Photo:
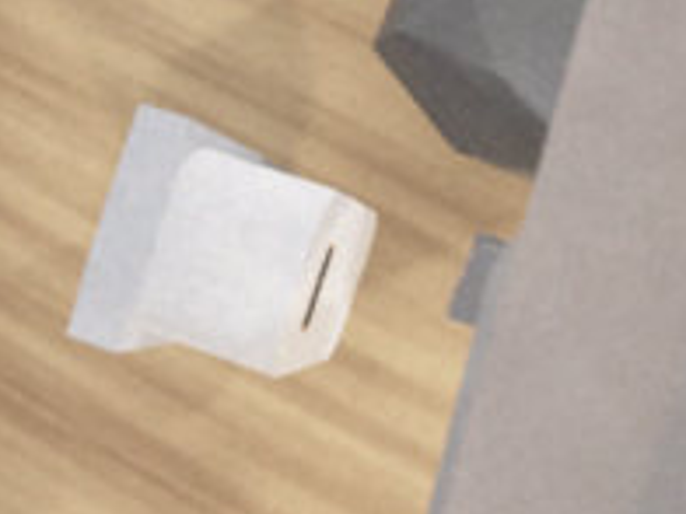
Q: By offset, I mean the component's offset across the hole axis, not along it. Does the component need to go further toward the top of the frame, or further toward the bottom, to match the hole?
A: Further toward the bottom
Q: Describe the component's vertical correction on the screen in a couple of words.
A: Move it down
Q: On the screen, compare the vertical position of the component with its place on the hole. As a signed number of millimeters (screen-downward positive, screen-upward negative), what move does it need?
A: +8 mm
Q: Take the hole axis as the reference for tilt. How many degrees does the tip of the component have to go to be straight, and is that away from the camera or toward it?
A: 11°, away from the camera
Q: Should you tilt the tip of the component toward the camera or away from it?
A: away
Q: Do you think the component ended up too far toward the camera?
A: Yes
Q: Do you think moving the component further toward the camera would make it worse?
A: Yes
